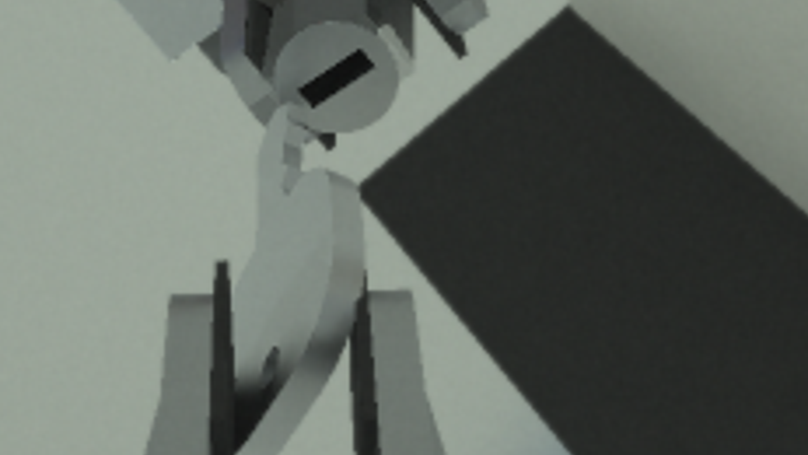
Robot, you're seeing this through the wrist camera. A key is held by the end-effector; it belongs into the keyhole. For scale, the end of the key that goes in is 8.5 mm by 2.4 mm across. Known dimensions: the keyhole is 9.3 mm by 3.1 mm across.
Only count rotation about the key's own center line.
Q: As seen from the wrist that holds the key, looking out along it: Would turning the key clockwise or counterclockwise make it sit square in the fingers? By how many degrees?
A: Counterclockwise, 27 degrees
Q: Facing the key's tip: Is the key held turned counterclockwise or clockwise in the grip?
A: Counterclockwise
